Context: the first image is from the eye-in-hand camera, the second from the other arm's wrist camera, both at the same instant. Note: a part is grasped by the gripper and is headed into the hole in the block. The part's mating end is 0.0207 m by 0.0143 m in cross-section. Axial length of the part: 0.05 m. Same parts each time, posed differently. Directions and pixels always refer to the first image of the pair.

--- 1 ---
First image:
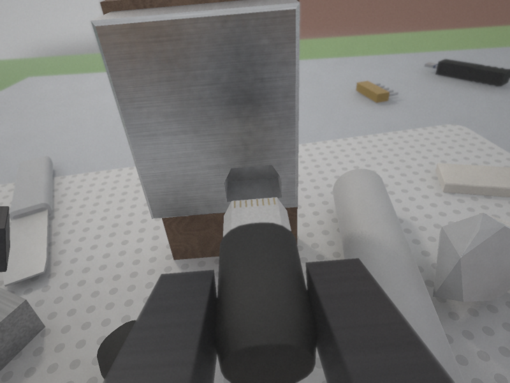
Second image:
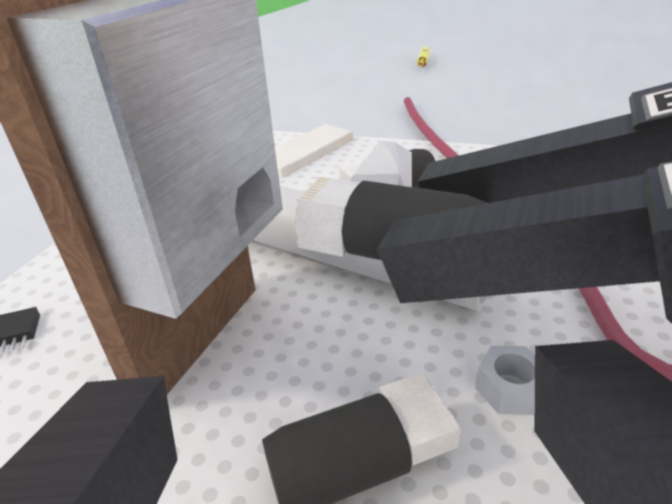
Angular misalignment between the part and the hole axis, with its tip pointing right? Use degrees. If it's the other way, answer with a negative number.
0.0

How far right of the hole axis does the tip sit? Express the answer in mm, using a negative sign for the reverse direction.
0.0

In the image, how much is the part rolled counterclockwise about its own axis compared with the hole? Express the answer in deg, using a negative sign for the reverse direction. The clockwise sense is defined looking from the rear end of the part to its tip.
0.0

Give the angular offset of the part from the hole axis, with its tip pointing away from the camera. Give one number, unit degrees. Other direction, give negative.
0.0

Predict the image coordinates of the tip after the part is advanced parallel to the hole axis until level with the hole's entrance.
[252, 183]

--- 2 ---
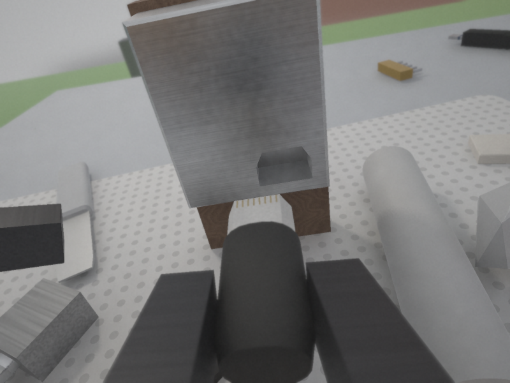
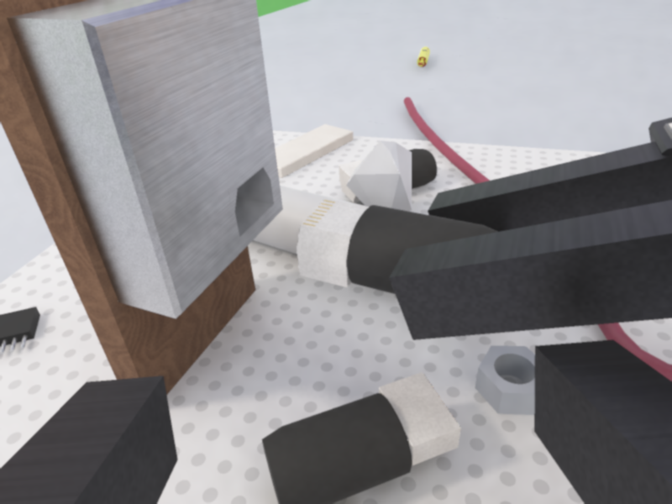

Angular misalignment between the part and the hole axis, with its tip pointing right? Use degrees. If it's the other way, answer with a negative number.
+1.6

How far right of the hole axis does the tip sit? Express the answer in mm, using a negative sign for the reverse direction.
-10.5

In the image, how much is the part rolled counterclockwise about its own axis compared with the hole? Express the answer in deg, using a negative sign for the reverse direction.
+1.1

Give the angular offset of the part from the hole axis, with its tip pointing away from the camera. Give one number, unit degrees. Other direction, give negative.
-0.6

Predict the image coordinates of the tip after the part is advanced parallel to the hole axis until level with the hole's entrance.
[257, 172]

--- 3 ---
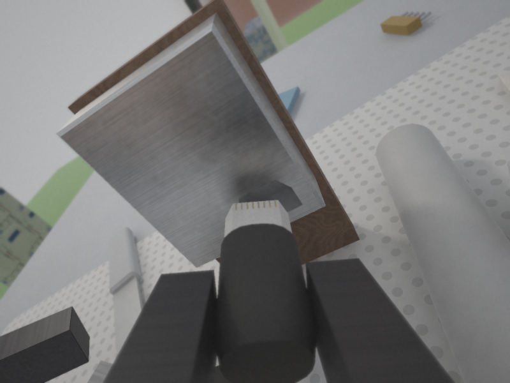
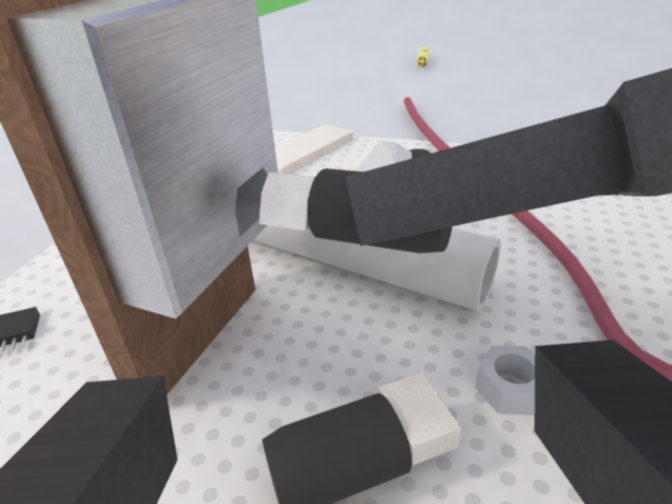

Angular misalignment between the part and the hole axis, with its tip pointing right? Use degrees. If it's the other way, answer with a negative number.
+0.5

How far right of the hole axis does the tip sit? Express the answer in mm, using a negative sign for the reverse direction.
-4.1

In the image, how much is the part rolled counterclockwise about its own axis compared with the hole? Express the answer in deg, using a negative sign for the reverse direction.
-27.2

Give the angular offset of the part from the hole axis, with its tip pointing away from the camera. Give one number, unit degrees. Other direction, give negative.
+2.2

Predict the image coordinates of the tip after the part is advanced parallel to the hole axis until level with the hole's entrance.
[255, 200]
